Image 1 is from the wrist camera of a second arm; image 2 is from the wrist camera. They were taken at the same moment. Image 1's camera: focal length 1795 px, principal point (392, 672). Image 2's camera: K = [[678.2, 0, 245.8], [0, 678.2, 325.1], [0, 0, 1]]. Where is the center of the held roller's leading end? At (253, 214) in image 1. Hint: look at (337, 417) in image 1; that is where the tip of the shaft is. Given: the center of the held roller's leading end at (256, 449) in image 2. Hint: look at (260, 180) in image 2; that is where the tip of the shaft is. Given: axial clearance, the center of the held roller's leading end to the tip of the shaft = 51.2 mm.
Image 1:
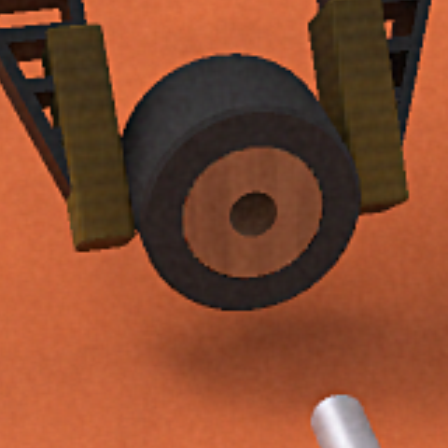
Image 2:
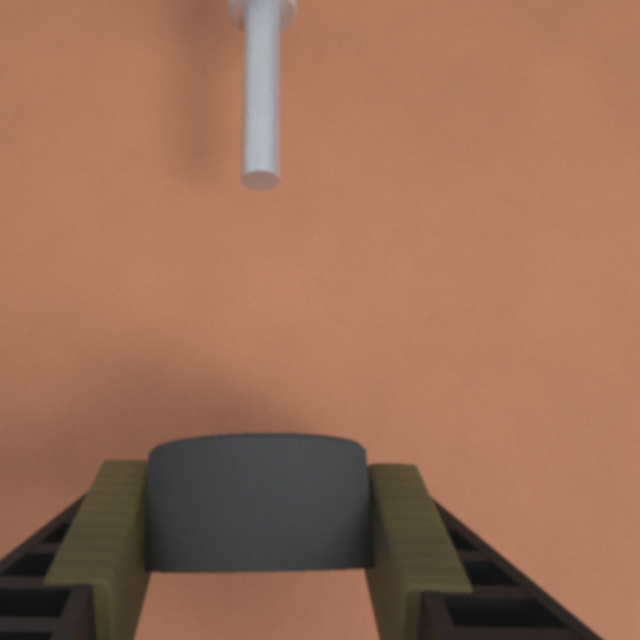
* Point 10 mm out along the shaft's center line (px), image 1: (319, 376)
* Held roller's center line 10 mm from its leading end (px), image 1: (237, 183)
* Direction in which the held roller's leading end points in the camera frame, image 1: [0.30, 0.66, -0.68]
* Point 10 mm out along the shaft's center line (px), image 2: (259, 228)
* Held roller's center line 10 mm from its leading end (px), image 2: (258, 513)
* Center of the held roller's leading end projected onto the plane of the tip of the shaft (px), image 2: (260, 173)
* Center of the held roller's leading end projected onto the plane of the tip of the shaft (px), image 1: (336, 402)

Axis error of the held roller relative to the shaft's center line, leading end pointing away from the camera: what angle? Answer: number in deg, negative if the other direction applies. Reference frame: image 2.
0

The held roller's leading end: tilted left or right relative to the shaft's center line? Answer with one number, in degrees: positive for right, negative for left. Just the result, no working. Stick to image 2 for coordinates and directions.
-2

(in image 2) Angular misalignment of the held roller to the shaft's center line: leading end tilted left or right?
Left

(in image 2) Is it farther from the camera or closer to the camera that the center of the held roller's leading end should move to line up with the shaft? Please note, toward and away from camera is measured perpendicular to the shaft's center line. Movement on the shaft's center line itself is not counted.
Farther

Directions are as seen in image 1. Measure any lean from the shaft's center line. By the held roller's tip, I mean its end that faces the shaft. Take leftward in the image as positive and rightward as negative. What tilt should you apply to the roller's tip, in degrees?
2°
